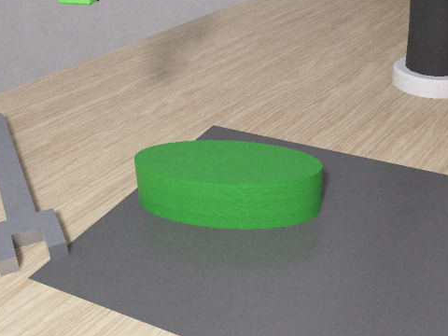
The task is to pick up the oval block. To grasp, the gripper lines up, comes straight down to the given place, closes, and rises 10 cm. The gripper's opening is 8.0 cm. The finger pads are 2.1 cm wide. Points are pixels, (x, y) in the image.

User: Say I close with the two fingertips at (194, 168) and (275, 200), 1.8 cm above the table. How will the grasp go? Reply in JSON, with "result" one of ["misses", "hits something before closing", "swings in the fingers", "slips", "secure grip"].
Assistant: {"result": "hits something before closing"}
